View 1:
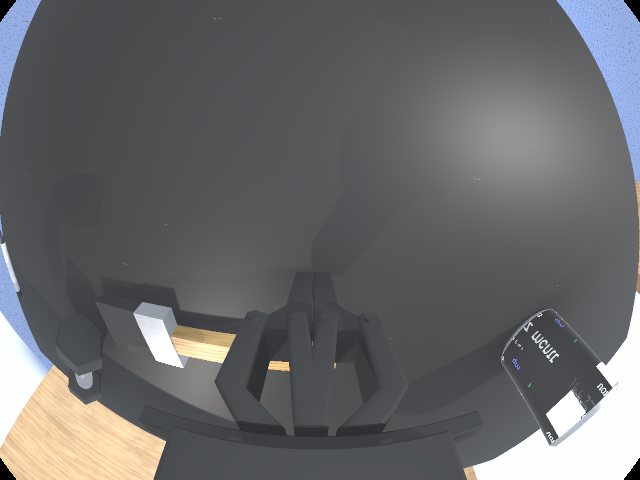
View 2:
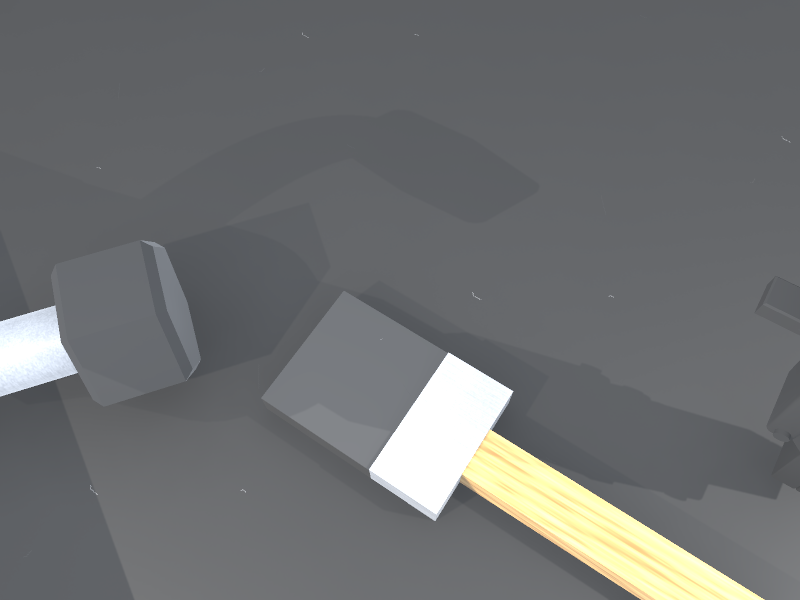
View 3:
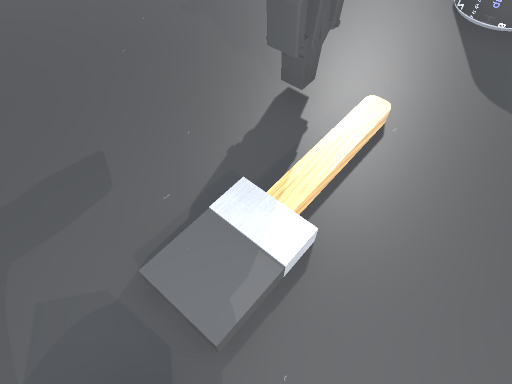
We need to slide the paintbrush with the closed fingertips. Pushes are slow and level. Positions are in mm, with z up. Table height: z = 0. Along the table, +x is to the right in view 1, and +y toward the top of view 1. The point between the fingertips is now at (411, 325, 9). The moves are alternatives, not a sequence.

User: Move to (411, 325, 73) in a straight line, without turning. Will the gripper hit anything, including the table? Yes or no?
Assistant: No

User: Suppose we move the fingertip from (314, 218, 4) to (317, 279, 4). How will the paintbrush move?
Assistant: It slides along with almost no turn.

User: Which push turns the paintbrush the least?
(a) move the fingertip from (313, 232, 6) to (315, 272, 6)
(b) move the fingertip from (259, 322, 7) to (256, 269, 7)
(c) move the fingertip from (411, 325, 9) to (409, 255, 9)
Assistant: (a)

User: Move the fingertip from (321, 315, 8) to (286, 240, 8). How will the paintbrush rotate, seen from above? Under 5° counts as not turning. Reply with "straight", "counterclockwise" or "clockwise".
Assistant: counterclockwise

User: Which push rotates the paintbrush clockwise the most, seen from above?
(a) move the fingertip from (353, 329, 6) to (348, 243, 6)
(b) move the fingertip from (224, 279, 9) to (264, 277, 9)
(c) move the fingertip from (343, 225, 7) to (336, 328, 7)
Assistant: (a)
